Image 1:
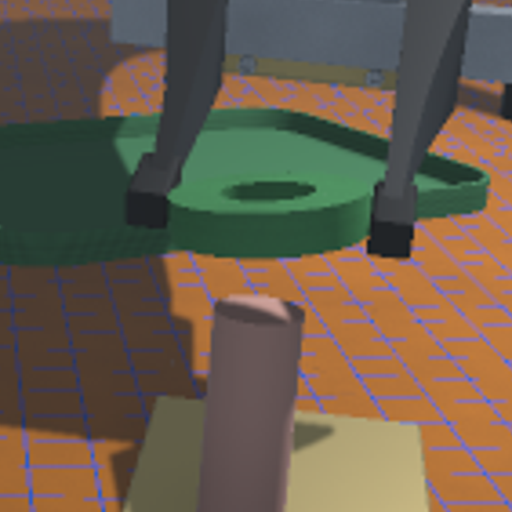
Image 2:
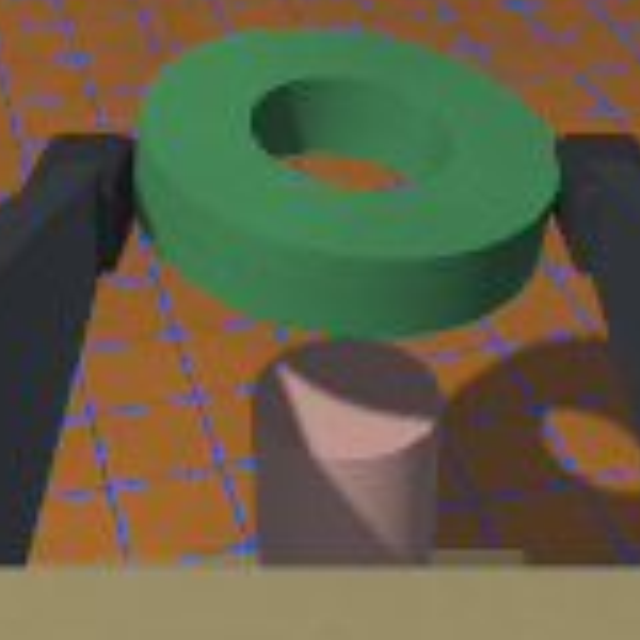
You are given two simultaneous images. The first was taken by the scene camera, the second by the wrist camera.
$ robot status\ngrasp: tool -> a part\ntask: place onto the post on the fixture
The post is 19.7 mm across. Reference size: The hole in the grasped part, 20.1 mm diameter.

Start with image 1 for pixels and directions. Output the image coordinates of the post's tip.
(259, 309)
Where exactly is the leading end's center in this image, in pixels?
(269, 235)
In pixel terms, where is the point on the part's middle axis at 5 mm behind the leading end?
(268, 211)
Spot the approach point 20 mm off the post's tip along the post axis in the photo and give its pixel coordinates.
(267, 220)
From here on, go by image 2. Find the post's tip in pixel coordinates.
(346, 395)
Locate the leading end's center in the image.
(338, 208)
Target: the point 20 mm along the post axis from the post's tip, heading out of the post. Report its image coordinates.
(350, 234)
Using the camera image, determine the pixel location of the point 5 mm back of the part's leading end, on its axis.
(345, 167)
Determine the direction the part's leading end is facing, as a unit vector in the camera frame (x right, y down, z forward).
[-0.14, 0.82, 0.55]
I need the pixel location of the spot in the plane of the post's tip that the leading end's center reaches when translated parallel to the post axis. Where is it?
(334, 355)
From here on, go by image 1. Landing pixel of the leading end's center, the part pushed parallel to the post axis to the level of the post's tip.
(261, 320)
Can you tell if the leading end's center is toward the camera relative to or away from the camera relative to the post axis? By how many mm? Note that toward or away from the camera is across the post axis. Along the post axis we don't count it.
Toward, 7 mm
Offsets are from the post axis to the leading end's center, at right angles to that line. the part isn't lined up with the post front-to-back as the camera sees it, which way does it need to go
back, away from the camera
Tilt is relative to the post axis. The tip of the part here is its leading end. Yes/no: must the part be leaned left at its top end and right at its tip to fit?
no
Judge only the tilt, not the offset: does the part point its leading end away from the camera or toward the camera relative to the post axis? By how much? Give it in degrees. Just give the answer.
Toward, 2°
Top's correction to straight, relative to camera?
2° toward the camera.
